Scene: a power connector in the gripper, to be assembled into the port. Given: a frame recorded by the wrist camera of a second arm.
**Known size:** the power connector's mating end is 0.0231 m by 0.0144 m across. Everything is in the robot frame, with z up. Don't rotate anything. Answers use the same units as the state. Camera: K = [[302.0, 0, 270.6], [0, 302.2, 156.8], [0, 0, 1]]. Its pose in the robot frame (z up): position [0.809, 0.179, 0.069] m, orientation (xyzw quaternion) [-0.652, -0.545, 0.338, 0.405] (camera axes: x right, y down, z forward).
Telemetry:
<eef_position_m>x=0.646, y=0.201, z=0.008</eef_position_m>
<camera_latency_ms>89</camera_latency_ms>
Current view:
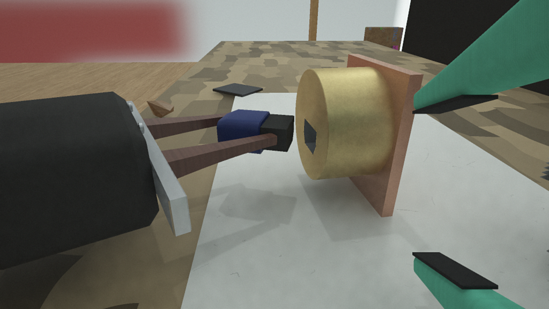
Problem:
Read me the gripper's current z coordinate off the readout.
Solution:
0.008 m
